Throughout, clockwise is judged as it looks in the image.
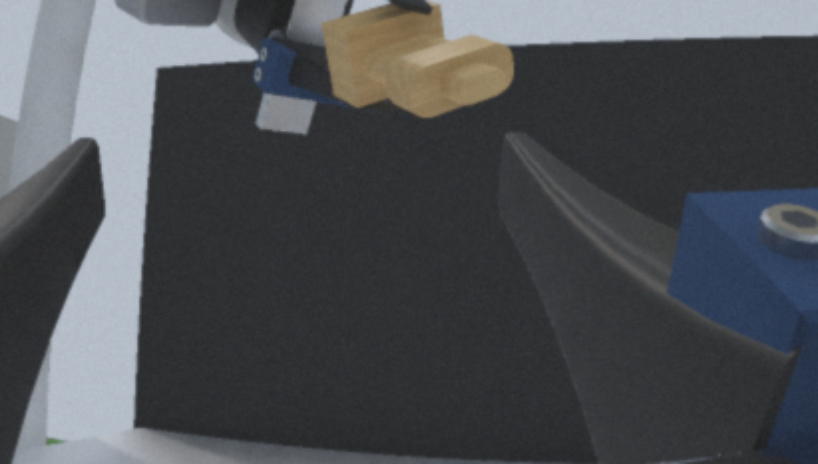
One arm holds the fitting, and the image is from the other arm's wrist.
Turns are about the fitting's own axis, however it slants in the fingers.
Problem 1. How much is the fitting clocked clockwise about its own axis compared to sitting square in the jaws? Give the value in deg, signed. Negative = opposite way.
-25

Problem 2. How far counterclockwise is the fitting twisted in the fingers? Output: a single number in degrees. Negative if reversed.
+25
